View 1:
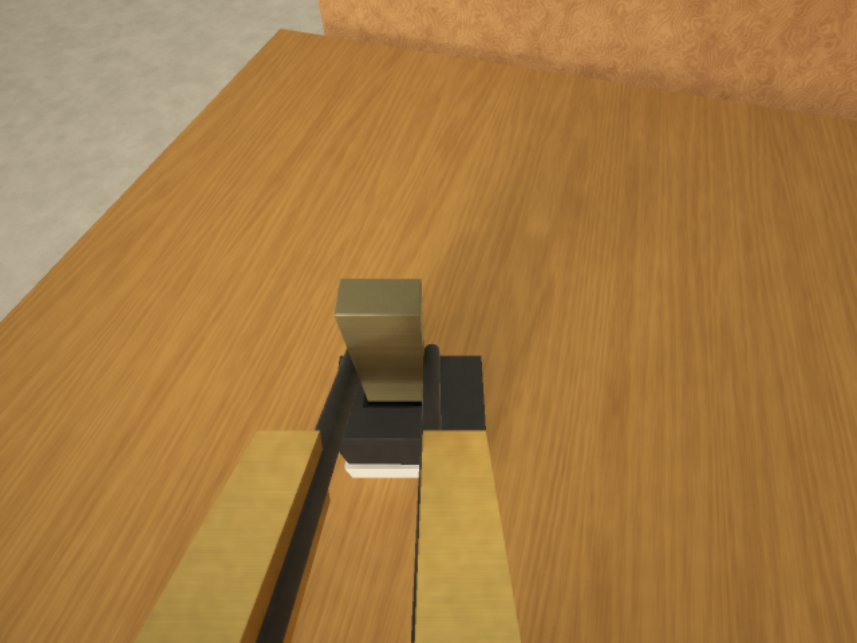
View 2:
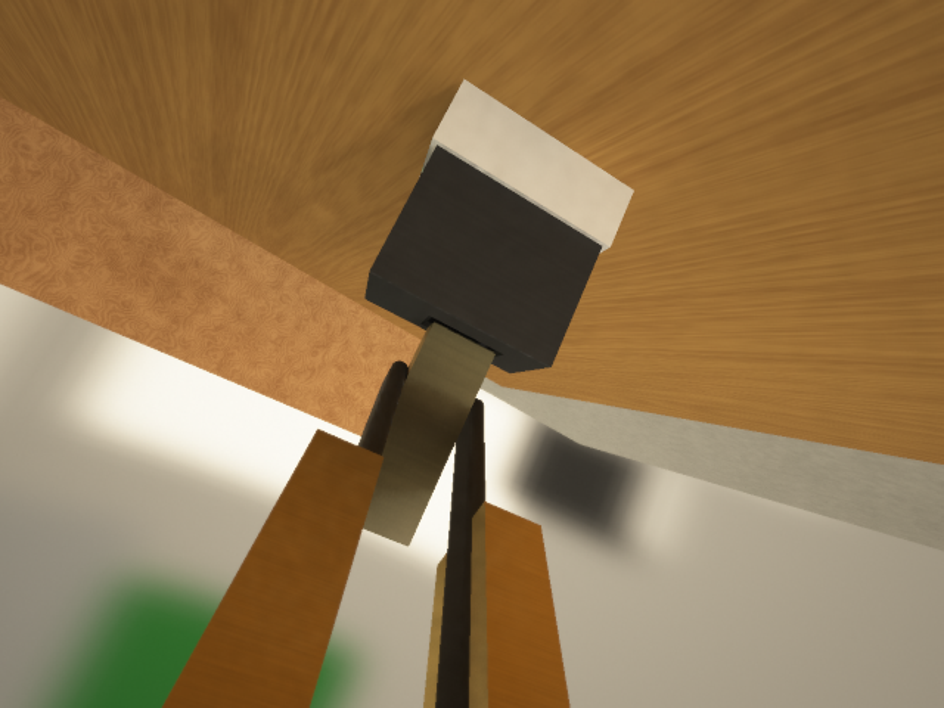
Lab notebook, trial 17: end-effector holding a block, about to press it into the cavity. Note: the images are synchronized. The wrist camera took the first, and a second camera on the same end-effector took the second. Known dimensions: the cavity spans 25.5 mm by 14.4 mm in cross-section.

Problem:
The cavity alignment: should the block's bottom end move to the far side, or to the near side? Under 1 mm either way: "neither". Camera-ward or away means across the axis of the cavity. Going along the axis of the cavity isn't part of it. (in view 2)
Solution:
neither
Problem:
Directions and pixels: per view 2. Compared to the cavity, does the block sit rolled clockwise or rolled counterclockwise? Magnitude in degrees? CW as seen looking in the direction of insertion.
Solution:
0°
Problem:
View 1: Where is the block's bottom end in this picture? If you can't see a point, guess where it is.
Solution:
(397, 387)
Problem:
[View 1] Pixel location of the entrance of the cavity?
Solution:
(398, 388)
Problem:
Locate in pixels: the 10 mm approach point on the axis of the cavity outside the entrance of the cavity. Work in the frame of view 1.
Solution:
(396, 378)
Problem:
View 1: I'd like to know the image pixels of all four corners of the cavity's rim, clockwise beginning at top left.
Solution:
(369, 372), (427, 372), (427, 404), (366, 404)
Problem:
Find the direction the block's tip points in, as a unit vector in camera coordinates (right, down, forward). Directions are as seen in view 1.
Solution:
[0.00, 0.50, 0.86]
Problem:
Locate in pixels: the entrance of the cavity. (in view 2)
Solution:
(461, 338)
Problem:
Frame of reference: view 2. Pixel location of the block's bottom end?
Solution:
(461, 339)
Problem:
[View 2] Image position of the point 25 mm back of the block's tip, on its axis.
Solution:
(431, 403)
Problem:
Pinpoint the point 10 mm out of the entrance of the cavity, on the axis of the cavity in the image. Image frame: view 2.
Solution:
(449, 363)
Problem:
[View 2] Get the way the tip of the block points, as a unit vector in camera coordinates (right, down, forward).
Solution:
[0.41, -0.89, 0.20]
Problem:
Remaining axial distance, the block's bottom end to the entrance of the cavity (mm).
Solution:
0.2 mm
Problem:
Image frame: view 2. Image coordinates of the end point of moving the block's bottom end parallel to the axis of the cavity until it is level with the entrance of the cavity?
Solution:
(461, 339)
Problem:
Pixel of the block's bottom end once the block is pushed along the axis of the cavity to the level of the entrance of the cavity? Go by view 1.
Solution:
(397, 387)
